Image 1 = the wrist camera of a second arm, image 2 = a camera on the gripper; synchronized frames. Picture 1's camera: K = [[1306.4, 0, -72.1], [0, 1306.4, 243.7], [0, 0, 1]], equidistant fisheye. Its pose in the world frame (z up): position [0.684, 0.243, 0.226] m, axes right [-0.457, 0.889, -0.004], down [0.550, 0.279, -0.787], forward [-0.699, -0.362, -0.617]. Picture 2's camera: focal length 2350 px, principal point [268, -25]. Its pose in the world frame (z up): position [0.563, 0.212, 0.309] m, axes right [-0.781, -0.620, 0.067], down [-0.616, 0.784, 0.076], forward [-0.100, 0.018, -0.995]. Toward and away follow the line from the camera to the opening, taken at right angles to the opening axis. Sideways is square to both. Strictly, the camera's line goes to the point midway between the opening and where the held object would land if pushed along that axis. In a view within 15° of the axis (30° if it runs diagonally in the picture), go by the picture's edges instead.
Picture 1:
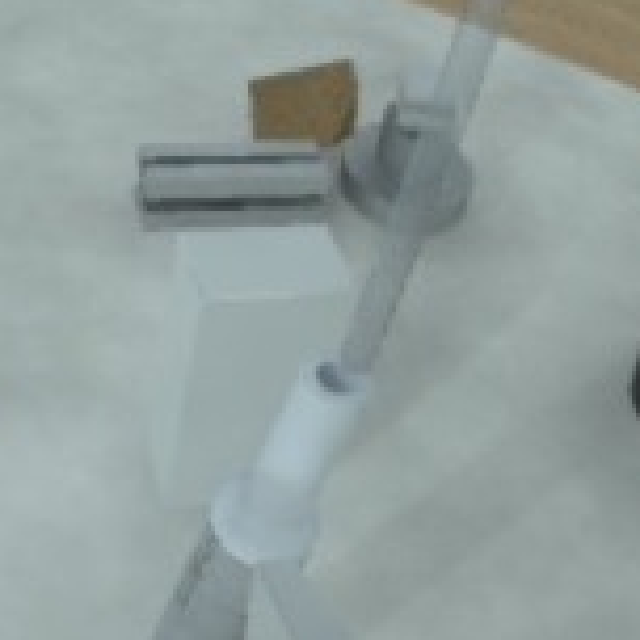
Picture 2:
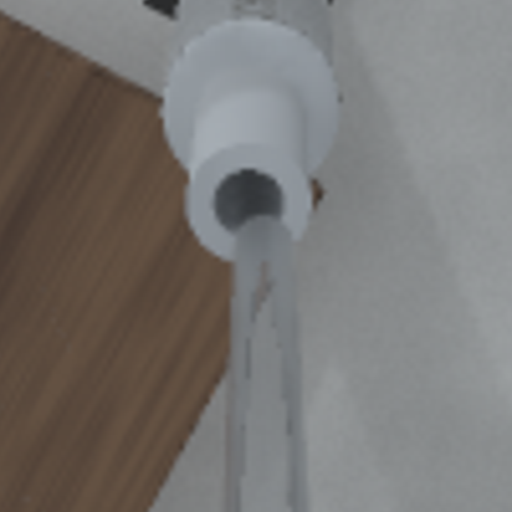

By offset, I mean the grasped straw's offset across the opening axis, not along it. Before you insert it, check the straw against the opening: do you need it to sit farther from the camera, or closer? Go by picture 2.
Closer

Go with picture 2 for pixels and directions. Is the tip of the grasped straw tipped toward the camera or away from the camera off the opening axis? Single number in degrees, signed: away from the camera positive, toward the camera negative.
4
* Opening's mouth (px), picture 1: [336, 378]
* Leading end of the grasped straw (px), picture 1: [355, 361]
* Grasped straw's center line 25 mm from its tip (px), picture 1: [402, 241]
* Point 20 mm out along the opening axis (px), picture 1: [380, 284]
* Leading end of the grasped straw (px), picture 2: [263, 244]
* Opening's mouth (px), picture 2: [249, 203]
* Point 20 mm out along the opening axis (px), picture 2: [247, 271]
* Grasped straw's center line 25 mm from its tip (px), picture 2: [264, 317]
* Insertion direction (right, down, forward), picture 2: [0.00, -0.20, 0.98]
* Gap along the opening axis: 2.1 mm
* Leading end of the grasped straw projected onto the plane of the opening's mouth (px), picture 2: [263, 237]
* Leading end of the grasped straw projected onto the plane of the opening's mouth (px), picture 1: [350, 370]

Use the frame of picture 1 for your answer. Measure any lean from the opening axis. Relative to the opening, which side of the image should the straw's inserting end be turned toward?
Left
